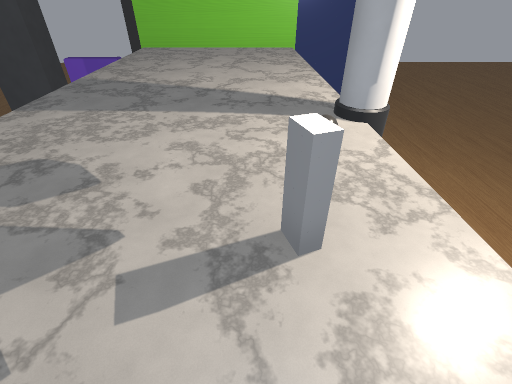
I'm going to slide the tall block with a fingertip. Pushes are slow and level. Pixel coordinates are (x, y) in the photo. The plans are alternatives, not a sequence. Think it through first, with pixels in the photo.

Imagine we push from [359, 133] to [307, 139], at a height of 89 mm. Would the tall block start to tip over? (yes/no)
Center of mass: [306, 189]
The push is 89 mm up, and the edge of the base is 11 mm past the center of mass.
Tipping takes table friction over about 0.1, and most tables have more.
Answer: yes

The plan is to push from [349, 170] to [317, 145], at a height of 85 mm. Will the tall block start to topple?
Center of mass: [306, 189]
The push is 85 mm up, and the edge of the base is 16 mm past the center of mass.
Tipping takes table friction over about 0.2, and most tables have more.
Answer: Yes
